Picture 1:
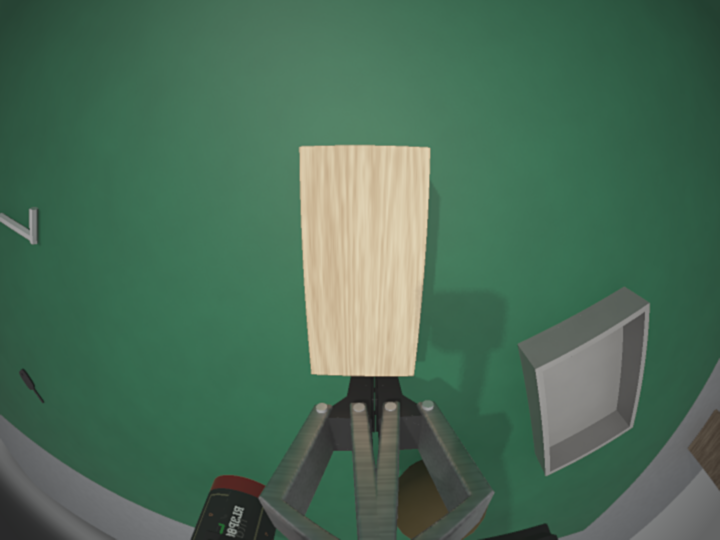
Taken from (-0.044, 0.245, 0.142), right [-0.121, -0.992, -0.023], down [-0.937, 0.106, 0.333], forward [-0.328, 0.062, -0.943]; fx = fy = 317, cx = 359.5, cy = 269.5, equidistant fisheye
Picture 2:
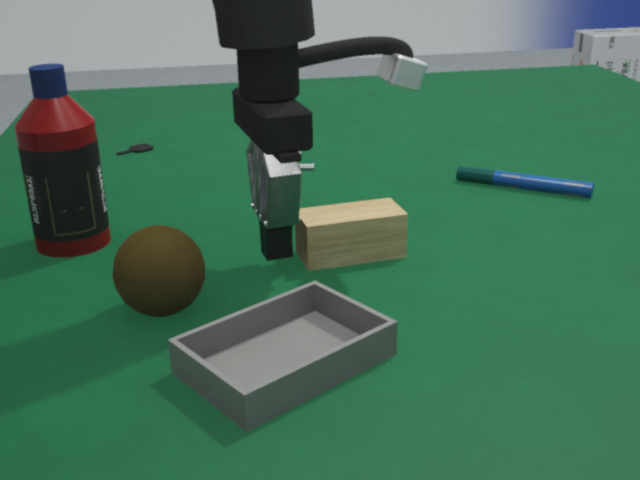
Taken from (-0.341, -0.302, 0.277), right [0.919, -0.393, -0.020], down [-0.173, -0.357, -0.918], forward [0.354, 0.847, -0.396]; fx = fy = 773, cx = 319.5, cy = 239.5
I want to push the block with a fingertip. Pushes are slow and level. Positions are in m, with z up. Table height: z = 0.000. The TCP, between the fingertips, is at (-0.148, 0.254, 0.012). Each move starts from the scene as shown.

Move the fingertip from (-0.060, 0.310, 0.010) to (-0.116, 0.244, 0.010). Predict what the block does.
It slides, and turns counterclockwise by about 35° (seen from above).

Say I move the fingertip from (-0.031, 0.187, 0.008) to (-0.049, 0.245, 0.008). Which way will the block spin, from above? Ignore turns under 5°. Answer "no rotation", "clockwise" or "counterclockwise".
counterclockwise

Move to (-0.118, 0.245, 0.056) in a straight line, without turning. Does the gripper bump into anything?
Yes

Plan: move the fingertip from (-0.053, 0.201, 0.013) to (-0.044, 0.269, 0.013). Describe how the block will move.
It slides, and turns counterclockwise by about 55° (seen from above).

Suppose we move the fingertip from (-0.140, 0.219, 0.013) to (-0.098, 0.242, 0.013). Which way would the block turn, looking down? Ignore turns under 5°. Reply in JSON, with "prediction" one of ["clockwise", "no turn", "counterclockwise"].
{"prediction": "clockwise"}

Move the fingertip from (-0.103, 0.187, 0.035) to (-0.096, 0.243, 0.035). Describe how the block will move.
It slides, and turns clockwise by about 10° (seen from above).

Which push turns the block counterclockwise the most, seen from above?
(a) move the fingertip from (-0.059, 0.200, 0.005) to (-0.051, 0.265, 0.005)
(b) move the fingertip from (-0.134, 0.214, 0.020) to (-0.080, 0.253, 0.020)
(a)

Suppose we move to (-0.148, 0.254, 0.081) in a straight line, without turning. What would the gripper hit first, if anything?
Nothing

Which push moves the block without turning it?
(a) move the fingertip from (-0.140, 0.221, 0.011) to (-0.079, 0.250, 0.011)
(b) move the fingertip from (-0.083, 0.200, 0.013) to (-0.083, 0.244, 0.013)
(b)

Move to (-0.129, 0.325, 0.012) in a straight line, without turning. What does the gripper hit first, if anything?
Nothing
